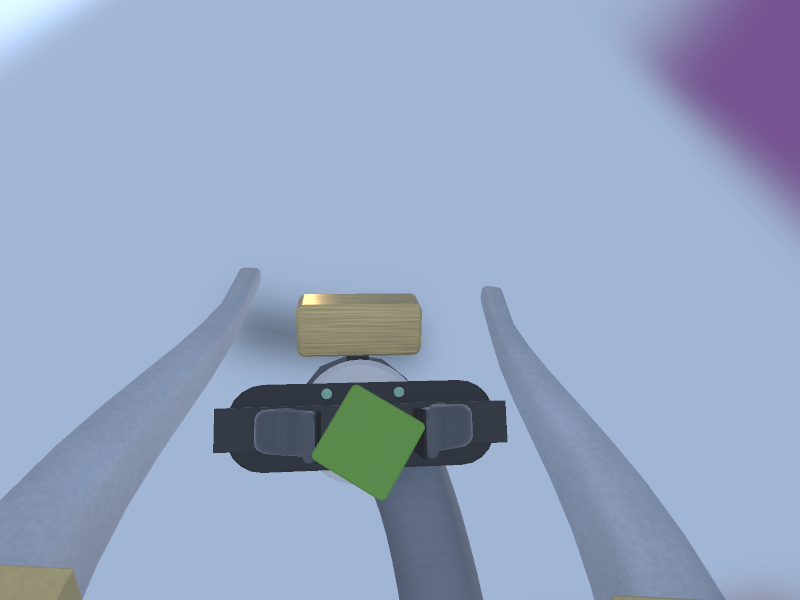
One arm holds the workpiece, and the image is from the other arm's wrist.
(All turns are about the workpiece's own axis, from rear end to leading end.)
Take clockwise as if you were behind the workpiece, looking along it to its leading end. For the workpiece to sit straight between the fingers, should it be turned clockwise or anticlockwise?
clockwise
